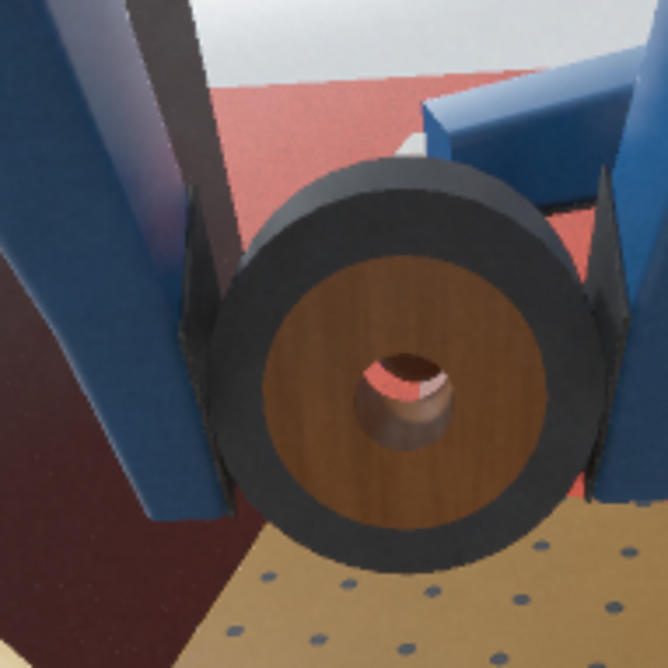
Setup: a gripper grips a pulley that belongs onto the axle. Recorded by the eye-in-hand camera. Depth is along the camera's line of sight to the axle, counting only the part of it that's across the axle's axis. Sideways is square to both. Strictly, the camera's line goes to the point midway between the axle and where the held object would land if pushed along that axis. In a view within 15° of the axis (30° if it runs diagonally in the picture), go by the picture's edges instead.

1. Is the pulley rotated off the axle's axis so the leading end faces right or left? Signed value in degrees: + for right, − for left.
-8
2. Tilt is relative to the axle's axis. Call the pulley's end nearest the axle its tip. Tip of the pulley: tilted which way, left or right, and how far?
8° to the left
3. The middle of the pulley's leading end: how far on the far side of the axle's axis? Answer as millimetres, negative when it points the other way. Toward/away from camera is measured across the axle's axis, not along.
-0.2
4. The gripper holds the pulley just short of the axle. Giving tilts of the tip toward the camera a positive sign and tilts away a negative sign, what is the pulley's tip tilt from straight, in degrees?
-3°
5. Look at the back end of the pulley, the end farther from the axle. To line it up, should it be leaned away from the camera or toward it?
Away
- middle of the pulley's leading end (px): (406, 355)
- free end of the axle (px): (411, 346)
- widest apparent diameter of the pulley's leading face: 366 px
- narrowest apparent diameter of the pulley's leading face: 362 px
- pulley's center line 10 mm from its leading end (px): (404, 392)
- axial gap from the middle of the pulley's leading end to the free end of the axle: 3.2 mm
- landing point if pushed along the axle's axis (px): (411, 344)
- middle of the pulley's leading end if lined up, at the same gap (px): (406, 357)
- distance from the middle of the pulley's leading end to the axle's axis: 0.2 mm
